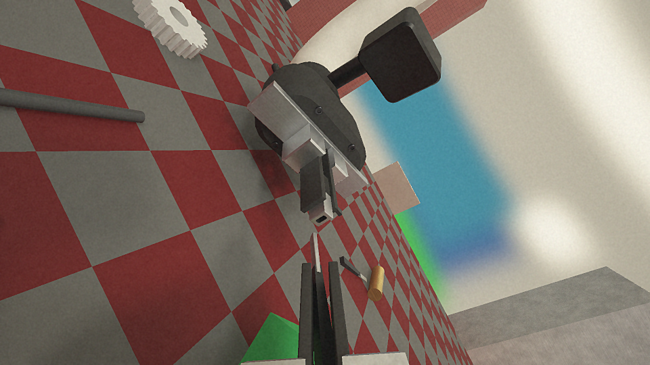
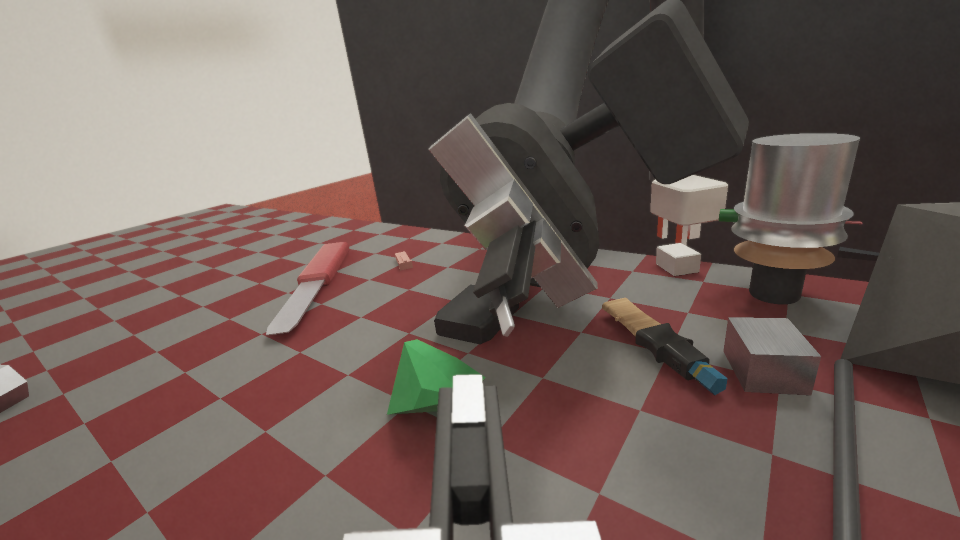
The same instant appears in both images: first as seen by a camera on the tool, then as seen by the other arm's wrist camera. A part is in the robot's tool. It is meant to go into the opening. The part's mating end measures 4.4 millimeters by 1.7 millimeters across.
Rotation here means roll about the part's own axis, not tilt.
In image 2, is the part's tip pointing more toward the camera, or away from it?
Toward
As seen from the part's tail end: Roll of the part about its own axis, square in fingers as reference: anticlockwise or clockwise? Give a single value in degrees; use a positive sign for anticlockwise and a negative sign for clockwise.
-20
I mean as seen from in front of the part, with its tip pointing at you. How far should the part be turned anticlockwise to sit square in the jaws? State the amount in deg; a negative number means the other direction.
-20
